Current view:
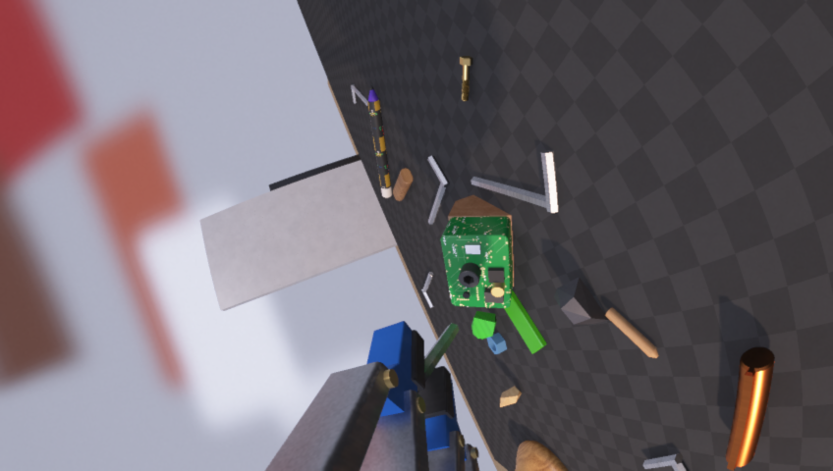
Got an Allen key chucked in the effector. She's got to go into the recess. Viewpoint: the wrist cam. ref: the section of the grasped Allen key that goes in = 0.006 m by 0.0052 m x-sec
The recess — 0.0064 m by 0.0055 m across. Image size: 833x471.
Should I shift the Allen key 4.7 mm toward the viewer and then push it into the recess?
No. Tilt the Allen key's rear end 7° to the right and 24° away from the viewer, pivoting on its tip. Turn it 15° clockwise, as seen from its rear end. Then make that move, and slide it straight in.
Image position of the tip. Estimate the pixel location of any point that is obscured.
(453, 328)
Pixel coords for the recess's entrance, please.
(468, 279)
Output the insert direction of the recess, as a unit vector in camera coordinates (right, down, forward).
[0.31, -0.51, 0.80]
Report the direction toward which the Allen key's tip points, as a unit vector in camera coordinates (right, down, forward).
[0.35, -0.10, 0.93]
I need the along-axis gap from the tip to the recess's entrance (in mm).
32.7 mm
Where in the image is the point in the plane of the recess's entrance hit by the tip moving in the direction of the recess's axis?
(466, 285)
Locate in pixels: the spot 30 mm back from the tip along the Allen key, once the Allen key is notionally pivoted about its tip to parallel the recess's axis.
(436, 378)
